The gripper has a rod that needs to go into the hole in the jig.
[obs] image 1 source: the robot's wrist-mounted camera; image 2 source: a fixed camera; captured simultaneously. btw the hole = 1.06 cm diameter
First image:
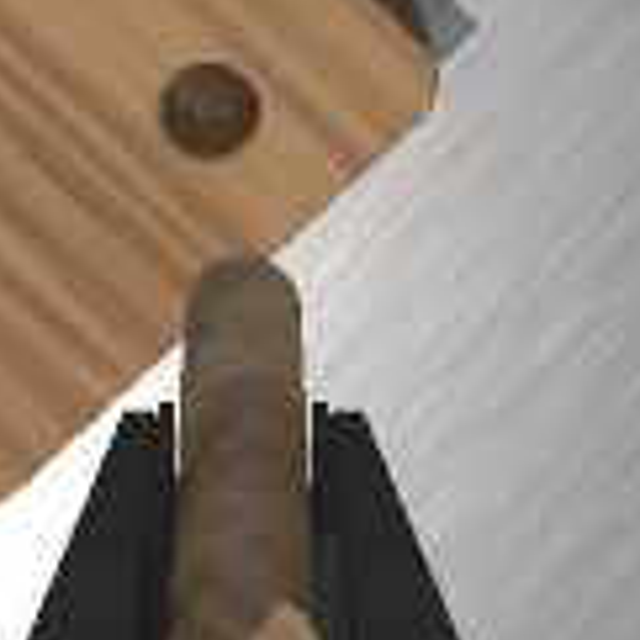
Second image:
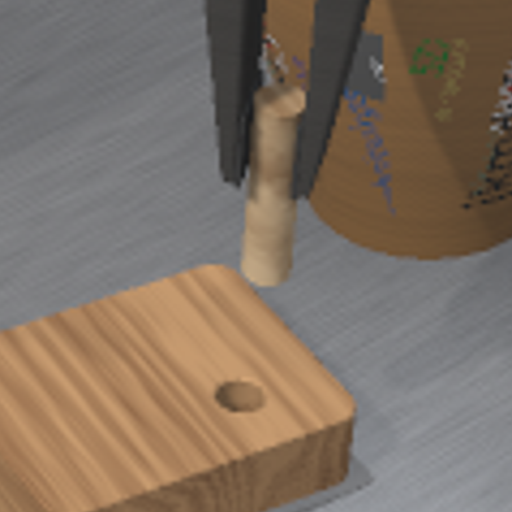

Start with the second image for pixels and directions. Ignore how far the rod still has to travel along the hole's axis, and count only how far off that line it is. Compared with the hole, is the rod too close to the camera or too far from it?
Too close

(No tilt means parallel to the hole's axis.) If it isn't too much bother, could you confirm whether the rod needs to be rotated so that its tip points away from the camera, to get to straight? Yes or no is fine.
No

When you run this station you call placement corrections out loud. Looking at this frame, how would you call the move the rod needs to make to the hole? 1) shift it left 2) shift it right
1
